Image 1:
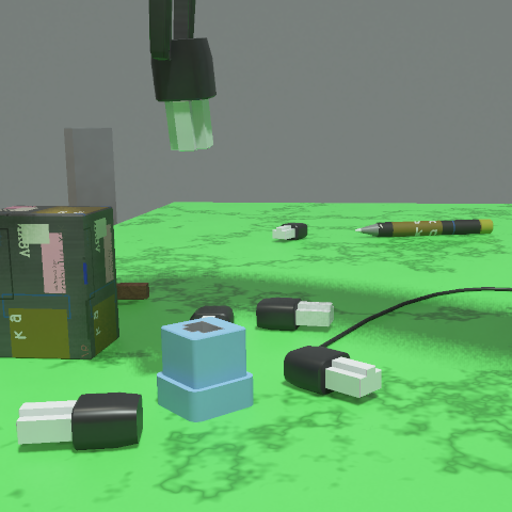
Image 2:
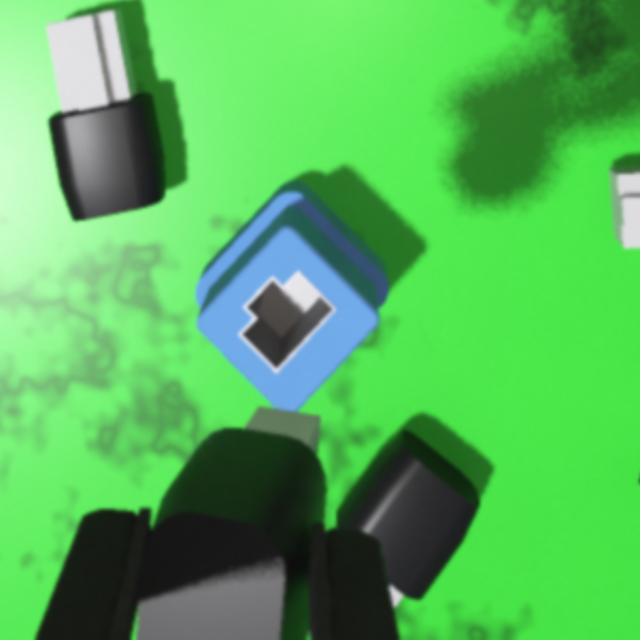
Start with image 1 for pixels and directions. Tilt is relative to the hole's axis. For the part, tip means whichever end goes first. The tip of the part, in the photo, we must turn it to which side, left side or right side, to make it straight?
left
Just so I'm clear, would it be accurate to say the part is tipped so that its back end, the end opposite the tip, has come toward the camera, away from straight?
Yes
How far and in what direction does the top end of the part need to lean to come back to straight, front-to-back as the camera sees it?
7° away from the camera
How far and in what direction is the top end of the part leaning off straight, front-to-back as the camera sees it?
7° toward the camera
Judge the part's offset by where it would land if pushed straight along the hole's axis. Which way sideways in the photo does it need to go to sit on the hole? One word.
right
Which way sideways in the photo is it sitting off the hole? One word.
left
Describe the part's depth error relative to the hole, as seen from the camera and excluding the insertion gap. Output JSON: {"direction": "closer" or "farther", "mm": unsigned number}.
{"direction": "farther", "mm": 2.7}
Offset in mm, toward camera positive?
-2.7 mm
